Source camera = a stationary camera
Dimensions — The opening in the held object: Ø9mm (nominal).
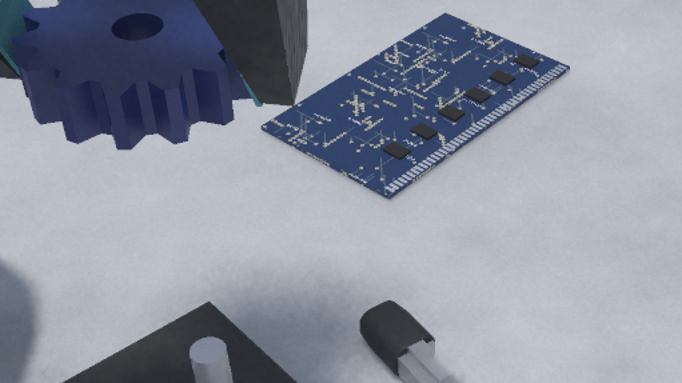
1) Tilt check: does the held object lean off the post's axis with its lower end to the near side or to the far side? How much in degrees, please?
far side, 0.5 degrees

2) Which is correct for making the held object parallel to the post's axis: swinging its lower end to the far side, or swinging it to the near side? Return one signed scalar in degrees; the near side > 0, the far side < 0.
0.5

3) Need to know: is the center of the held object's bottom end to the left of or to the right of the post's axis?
left

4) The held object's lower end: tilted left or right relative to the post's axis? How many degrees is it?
left, 0.8 degrees

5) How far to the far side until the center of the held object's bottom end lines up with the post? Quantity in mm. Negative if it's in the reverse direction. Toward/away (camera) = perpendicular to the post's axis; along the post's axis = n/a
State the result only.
-2.5

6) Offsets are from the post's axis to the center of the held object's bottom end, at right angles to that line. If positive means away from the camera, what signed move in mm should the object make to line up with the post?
-2.5 mm
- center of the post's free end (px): (207, 350)
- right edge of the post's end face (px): (226, 346)
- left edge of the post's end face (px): (189, 354)
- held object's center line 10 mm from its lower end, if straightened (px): (137, 30)
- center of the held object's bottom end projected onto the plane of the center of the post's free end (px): (203, 343)
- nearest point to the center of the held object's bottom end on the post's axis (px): (153, 85)
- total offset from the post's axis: 2.6 mm
